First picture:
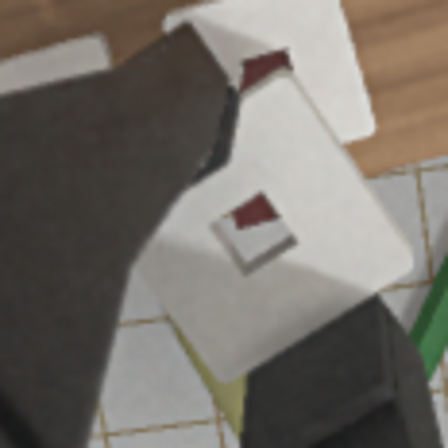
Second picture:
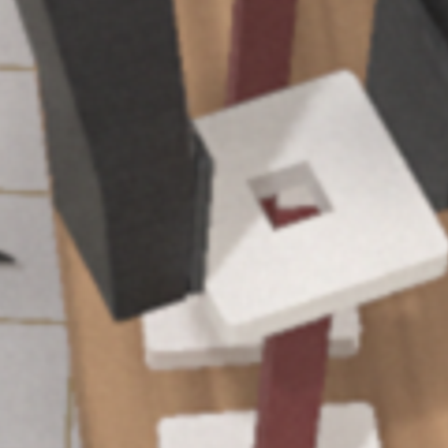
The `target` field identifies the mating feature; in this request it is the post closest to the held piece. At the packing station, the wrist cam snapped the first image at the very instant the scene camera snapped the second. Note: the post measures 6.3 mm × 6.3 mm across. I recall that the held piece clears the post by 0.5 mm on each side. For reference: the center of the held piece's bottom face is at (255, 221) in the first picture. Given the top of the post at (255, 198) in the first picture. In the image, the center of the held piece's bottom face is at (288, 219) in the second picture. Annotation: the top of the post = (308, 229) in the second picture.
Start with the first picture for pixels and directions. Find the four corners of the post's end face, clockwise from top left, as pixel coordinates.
(220, 180), (274, 165), (290, 215), (237, 230)
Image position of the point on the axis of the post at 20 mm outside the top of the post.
(247, 265)
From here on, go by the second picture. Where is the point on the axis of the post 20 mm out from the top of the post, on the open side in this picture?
(321, 113)
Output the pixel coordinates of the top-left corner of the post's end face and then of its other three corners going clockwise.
(276, 207), (333, 203), (341, 250), (283, 254)
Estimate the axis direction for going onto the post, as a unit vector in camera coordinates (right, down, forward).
[-0.02, 0.47, 0.88]
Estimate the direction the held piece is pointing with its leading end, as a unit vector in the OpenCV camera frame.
[-0.02, 0.47, 0.88]
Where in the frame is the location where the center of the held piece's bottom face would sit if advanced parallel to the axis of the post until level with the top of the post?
(287, 225)
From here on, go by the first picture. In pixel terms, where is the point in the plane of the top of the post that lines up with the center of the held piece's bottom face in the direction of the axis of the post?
(255, 217)
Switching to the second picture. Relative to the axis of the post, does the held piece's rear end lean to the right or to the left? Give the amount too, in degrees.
0°
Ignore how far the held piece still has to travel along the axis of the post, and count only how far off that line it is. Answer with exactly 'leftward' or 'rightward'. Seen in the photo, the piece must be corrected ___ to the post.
rightward
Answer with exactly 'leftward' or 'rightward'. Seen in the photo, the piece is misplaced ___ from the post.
leftward
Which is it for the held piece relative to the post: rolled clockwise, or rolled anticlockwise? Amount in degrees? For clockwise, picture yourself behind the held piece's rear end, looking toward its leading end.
17° anticlockwise
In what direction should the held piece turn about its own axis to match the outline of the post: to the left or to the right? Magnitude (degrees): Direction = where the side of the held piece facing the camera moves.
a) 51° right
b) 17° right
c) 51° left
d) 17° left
d
